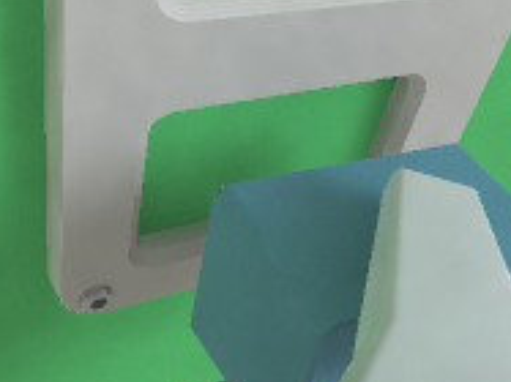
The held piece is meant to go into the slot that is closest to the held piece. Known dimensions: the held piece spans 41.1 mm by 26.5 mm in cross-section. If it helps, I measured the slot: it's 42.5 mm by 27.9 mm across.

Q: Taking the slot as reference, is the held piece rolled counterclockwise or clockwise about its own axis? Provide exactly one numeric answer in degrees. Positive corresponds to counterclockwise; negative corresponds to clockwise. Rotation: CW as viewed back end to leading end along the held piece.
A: -4
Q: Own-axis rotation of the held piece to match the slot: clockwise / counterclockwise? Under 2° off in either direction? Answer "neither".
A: counterclockwise
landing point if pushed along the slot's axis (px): (283, 164)
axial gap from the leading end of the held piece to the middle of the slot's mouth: 14.2 mm
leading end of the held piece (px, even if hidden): (328, 233)
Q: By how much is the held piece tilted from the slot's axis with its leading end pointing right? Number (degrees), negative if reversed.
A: -5
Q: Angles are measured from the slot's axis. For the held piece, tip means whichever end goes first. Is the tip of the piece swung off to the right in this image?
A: No.
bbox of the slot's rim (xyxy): [140, 82, 420, 263]
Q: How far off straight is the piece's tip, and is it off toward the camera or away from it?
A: 5°, away from the camera
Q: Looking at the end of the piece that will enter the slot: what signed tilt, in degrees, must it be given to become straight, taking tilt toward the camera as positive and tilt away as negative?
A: 5°
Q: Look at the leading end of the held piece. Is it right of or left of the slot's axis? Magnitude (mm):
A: 0.9 mm right
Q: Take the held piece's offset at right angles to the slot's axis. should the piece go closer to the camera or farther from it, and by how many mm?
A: farther from the camera, 1.3 mm
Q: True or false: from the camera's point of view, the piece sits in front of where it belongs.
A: True
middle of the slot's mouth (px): (280, 172)
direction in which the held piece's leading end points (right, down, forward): [-0.56, -0.67, 0.49]
